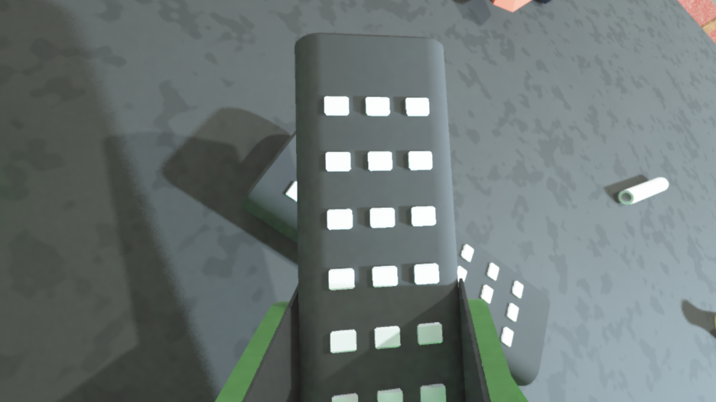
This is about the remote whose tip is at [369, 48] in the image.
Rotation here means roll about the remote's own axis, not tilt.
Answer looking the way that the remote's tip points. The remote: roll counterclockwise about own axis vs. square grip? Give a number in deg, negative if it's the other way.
-15
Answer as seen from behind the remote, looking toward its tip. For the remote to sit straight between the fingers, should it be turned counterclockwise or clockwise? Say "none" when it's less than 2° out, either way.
Counterclockwise
